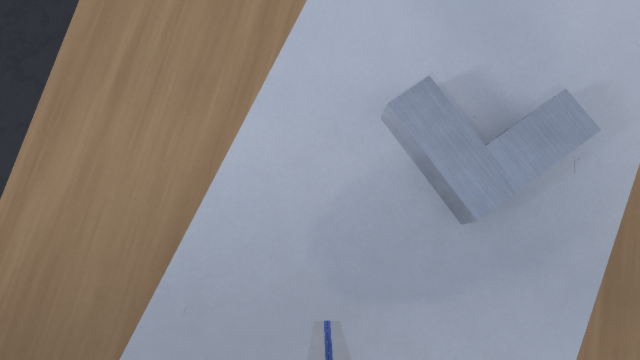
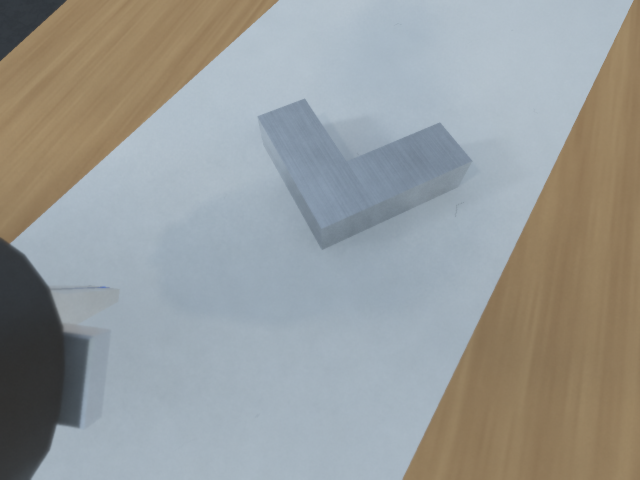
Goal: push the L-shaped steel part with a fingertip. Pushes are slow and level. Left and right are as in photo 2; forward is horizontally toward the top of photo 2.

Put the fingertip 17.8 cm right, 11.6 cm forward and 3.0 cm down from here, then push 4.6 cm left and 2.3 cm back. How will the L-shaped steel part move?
It slides along with almost no turn.
